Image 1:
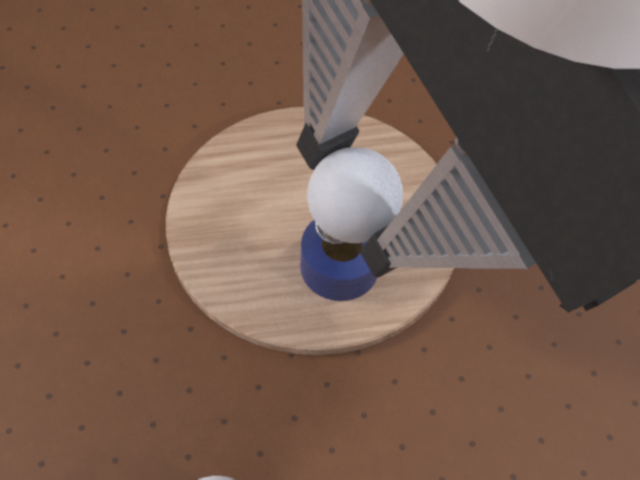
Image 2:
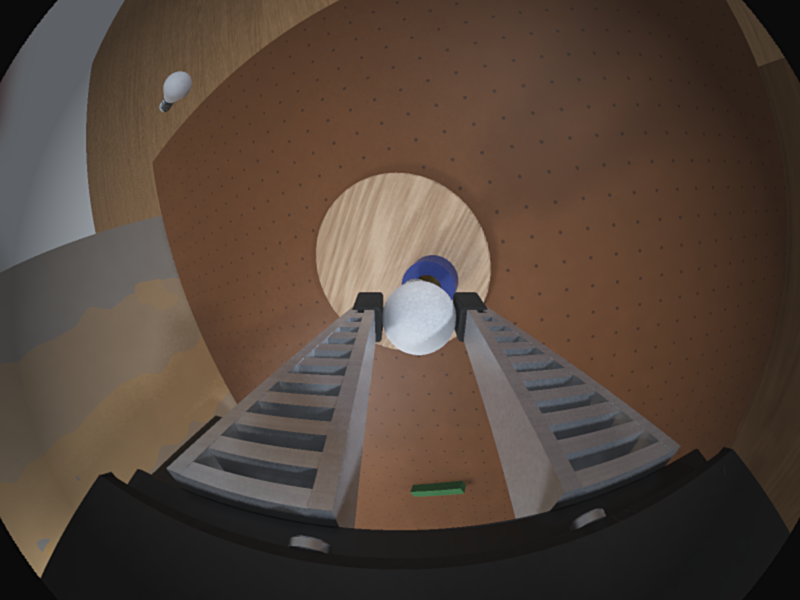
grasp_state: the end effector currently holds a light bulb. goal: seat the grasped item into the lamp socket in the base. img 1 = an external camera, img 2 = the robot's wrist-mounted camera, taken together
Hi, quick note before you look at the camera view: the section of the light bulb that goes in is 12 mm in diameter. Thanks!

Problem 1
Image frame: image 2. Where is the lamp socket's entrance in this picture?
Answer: (427, 287)

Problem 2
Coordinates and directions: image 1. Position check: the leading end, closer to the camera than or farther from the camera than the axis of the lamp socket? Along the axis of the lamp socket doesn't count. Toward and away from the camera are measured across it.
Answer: Farther

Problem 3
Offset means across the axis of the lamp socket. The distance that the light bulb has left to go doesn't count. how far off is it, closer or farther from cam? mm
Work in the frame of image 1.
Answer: farther, 3.5 mm

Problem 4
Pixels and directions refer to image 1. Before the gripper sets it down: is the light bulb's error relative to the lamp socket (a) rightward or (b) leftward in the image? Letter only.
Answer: b

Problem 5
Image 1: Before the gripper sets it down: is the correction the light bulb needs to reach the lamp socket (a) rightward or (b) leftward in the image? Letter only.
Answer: a

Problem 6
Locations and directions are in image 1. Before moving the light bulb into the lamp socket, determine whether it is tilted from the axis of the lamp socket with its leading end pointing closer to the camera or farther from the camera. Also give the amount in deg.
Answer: Farther, 15°

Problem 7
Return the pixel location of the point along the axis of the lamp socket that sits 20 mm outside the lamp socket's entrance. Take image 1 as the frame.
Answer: (346, 206)

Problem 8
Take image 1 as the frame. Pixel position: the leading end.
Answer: (333, 225)

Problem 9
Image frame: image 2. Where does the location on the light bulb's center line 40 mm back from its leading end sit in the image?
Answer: (421, 335)

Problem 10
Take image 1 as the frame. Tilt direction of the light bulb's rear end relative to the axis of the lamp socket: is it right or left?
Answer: Right

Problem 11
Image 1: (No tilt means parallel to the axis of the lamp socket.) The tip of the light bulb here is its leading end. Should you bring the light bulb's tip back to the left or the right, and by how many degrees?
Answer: The right, 11°

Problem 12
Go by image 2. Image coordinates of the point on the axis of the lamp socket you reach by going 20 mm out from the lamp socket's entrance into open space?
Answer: (416, 304)

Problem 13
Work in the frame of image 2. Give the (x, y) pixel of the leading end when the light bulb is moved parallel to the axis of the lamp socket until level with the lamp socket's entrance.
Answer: (417, 287)

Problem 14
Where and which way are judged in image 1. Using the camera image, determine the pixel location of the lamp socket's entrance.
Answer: (342, 244)

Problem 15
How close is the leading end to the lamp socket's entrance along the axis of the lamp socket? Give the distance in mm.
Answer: 4.6 mm

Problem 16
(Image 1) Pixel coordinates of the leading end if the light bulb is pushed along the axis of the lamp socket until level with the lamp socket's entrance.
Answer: (333, 234)

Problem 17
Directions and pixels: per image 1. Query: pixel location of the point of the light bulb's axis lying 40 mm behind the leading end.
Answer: (366, 178)

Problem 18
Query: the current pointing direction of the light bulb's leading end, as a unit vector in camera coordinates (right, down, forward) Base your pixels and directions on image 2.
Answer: [0.00, -0.39, 0.92]

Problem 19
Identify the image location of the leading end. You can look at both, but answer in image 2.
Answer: (415, 290)

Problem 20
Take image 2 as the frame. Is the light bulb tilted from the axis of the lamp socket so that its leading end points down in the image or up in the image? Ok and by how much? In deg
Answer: Up, 1°

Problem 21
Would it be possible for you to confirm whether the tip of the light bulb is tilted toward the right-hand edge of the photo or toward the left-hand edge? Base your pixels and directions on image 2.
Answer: It is tilted toward the left-hand edge.
